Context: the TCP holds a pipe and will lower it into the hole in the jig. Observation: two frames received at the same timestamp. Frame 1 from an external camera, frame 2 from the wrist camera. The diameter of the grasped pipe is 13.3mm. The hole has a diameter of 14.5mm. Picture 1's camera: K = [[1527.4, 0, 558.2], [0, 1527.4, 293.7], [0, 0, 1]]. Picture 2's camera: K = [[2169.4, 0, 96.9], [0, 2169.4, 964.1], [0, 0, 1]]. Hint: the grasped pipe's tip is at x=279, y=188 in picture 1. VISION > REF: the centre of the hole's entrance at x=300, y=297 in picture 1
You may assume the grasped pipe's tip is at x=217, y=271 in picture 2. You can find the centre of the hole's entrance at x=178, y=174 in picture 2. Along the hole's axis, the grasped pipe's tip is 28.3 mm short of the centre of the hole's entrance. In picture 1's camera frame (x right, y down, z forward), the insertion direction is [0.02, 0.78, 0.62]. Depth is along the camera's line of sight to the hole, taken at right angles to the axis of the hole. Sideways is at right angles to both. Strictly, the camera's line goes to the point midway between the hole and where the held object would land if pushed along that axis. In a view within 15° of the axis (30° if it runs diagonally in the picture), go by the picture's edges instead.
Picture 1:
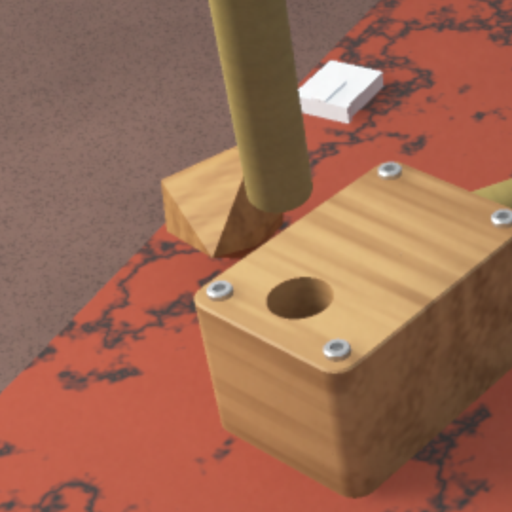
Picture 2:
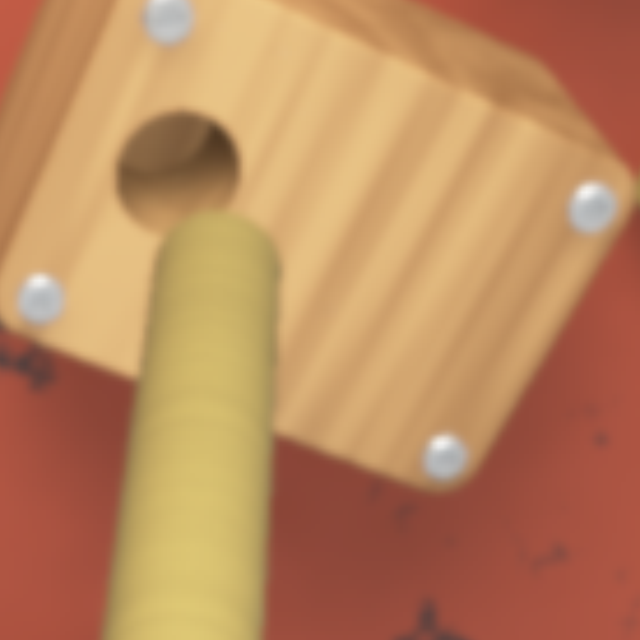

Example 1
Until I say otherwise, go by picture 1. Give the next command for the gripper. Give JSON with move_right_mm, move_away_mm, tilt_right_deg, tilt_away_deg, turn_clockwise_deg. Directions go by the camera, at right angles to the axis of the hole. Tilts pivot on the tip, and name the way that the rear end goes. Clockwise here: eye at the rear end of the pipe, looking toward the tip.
{"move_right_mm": 0.4, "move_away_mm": -0.2, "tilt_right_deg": 0, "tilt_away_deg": 13, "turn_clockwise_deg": 0}
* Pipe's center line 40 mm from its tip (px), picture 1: x=254, y=38
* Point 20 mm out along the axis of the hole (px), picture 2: x=205, y=244
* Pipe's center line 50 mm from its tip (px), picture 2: x=190, y=553
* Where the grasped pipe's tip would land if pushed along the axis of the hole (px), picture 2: x=178, y=170
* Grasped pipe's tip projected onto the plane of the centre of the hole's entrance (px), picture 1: x=297, y=297
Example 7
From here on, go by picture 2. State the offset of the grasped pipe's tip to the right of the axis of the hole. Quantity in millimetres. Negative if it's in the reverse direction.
0
